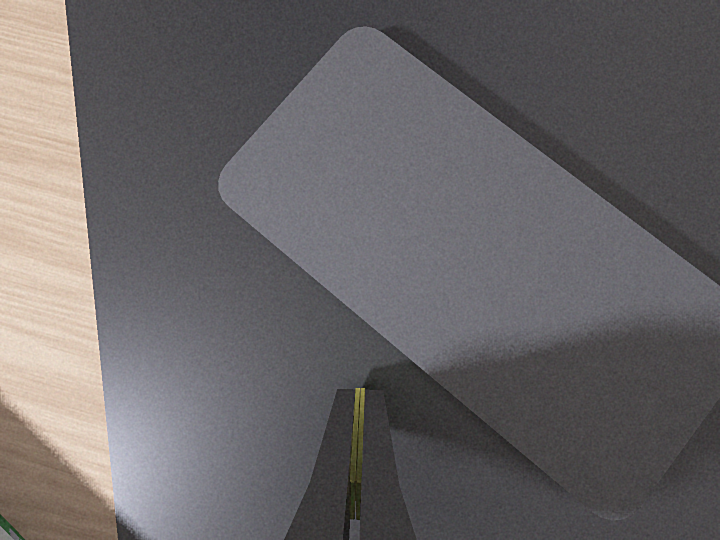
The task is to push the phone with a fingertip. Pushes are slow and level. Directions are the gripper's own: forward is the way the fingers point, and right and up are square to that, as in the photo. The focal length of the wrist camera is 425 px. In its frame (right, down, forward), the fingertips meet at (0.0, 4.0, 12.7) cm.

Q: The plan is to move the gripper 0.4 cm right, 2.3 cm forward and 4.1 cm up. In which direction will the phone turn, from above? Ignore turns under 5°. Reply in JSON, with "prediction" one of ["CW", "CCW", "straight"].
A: {"prediction": "CW"}

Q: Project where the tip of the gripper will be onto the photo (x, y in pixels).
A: (376, 249)

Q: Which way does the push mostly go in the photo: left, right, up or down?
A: up

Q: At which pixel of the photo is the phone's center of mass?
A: (475, 256)

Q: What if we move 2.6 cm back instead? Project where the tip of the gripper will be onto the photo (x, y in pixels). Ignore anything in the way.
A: (356, 476)

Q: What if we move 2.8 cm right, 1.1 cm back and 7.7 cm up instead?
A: (500, 141)
